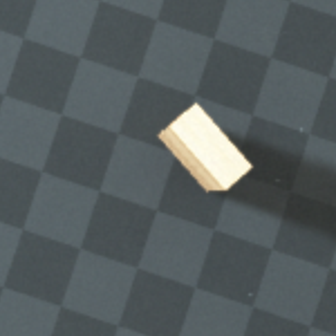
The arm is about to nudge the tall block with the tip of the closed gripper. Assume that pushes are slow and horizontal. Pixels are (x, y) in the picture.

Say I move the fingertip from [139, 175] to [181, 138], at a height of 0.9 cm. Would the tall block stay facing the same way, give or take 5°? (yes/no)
no
